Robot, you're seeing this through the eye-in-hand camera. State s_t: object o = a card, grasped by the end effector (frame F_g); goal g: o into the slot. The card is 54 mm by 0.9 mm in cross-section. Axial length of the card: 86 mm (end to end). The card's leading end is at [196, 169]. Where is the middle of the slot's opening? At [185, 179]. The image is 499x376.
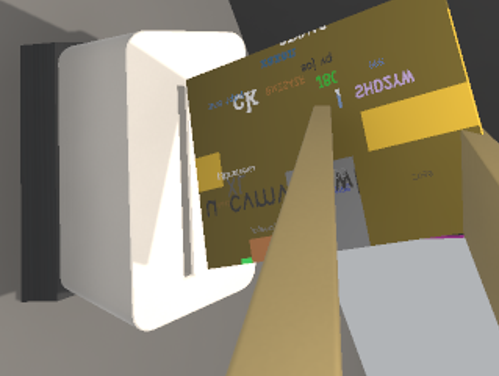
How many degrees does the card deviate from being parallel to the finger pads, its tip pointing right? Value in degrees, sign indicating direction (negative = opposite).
-53
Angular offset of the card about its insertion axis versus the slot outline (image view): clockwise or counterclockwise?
clockwise
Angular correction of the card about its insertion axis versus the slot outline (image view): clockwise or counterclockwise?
counterclockwise
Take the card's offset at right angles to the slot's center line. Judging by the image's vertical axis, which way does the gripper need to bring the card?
Down
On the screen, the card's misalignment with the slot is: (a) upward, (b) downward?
(a) upward
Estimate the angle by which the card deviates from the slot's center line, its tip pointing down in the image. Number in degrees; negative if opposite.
15
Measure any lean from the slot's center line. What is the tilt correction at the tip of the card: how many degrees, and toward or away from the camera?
7° away from the camera
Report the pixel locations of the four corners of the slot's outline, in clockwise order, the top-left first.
[178, 86], [185, 85], [192, 274], [185, 277]
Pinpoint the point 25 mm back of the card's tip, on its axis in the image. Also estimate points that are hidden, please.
[261, 152]
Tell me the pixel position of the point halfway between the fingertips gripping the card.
[385, 134]
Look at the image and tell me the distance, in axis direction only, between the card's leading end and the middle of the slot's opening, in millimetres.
6
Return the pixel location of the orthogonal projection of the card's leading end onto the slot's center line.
[197, 181]
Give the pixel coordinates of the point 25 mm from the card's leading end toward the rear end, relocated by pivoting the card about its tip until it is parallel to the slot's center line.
[250, 176]
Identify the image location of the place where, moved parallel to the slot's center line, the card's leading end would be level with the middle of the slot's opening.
[185, 168]
